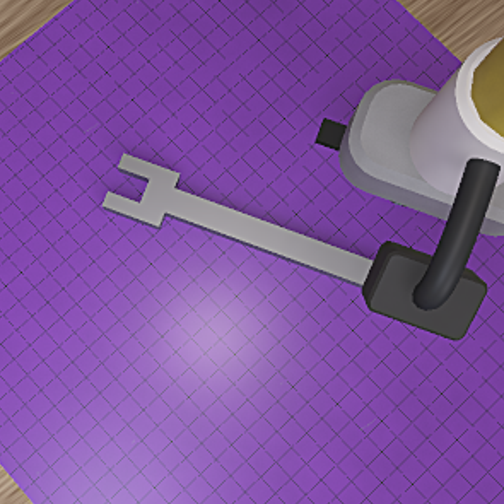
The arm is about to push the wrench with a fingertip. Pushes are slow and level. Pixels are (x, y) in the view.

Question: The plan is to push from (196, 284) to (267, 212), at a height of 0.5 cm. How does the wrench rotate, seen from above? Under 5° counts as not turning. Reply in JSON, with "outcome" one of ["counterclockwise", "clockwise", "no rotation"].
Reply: {"outcome": "no rotation"}
